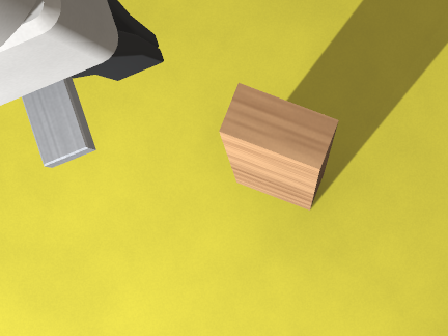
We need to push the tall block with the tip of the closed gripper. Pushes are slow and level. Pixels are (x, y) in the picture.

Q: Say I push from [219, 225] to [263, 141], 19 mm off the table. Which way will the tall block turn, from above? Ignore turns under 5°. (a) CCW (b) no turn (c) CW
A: c
